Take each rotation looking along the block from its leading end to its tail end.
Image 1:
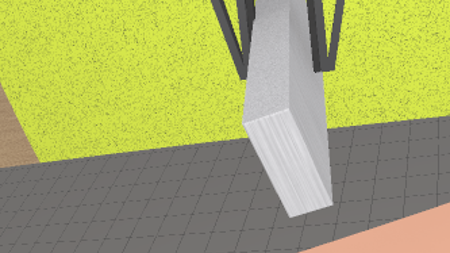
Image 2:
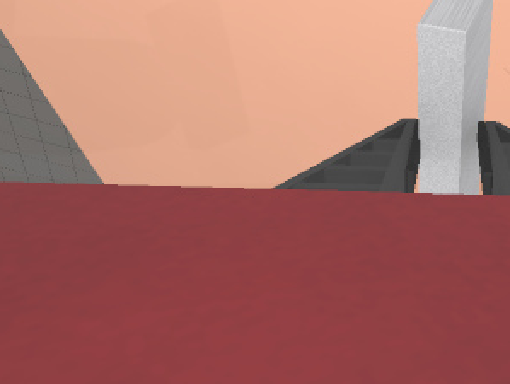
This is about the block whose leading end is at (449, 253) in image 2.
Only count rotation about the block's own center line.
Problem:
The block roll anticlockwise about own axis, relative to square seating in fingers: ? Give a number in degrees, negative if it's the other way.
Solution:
15

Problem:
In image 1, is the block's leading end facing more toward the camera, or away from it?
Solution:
toward

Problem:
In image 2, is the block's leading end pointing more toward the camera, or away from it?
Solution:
away
